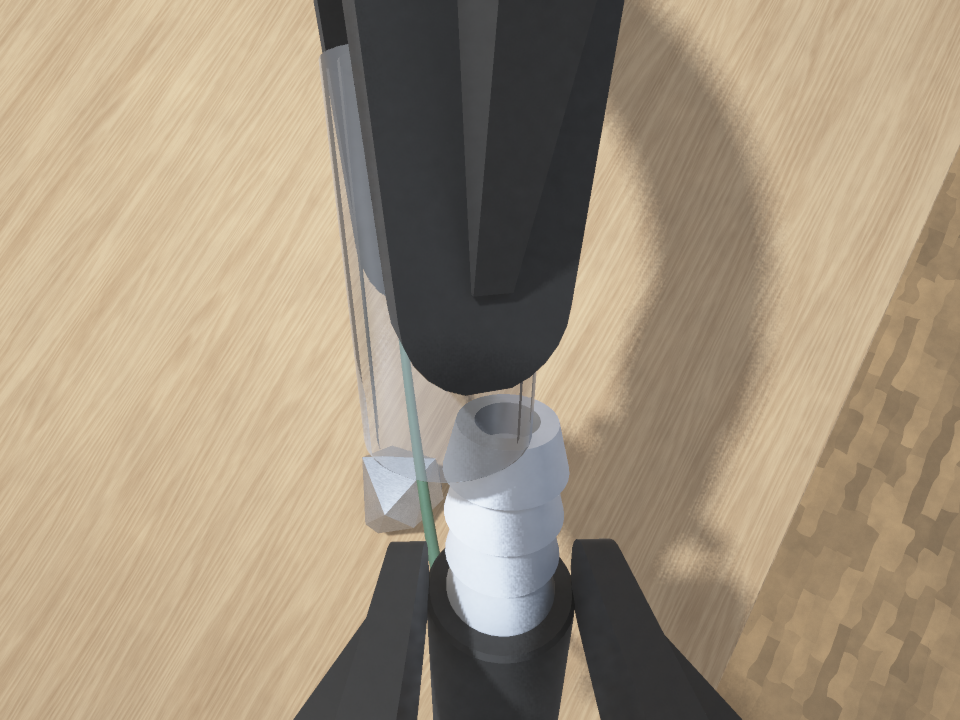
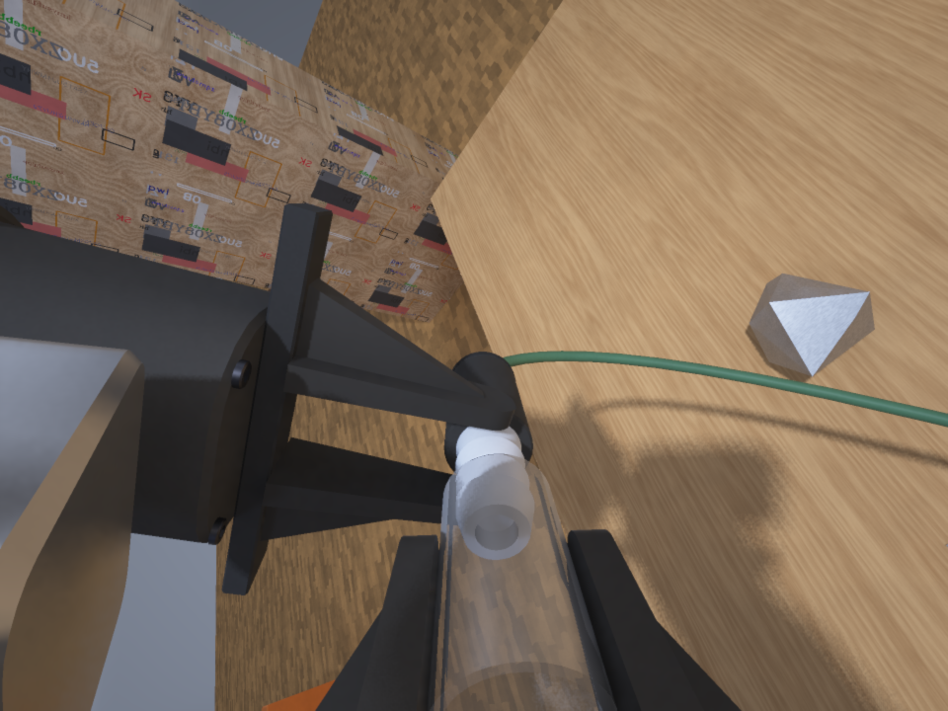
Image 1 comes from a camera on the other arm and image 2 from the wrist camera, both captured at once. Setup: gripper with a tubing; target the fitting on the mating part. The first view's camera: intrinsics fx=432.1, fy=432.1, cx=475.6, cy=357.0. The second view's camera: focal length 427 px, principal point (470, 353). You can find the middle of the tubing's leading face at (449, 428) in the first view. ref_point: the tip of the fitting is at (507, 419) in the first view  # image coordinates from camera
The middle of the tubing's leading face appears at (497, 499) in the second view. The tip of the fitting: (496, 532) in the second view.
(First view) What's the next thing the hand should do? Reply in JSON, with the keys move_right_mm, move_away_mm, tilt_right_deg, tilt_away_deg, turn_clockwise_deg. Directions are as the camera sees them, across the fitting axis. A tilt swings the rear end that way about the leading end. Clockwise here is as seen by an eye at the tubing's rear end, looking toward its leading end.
{"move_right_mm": 7.2, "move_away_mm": 2.5, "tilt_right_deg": 0, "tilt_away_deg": 0, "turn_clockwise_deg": 0}
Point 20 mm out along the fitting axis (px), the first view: (514, 260)
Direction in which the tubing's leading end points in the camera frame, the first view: [-0.01, 0.91, 0.41]
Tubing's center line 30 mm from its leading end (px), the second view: (514, 664)
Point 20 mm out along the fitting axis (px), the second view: (506, 631)
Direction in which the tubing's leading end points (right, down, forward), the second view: [-0.01, -0.32, 0.95]
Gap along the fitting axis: 0.2 mm
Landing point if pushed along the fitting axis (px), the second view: (497, 499)
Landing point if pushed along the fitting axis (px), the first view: (449, 429)
